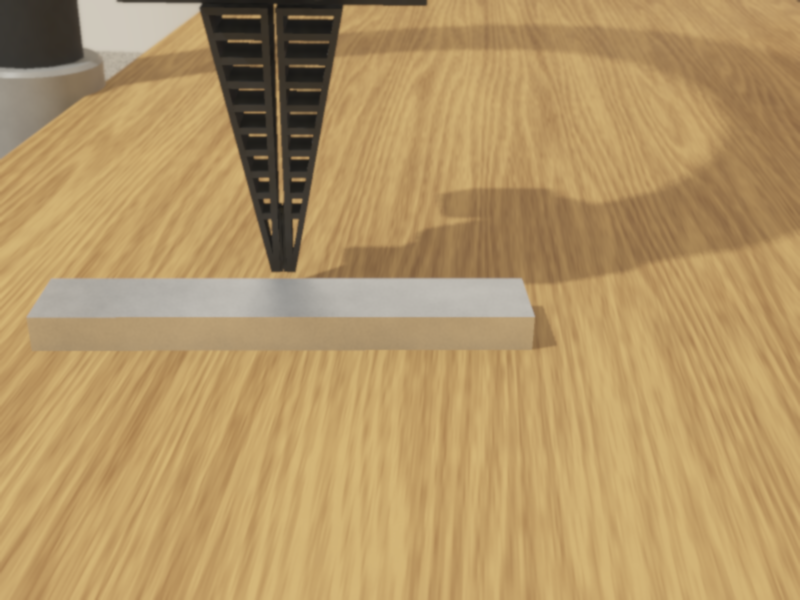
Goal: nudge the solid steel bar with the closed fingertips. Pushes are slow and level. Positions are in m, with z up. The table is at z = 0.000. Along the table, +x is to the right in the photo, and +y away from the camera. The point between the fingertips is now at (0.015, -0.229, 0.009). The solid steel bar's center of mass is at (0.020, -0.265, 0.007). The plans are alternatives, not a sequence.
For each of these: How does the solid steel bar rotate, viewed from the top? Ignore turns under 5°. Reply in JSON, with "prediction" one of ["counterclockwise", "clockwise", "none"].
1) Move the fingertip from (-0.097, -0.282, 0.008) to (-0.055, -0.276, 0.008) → {"prediction": "none"}
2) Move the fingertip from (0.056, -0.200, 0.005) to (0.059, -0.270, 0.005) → {"prediction": "clockwise"}
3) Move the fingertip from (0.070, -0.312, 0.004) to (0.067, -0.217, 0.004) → {"prediction": "counterclockwise"}
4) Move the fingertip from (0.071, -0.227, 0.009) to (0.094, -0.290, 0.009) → {"prediction": "clockwise"}
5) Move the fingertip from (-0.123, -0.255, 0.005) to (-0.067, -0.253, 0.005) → {"prediction": "none"}
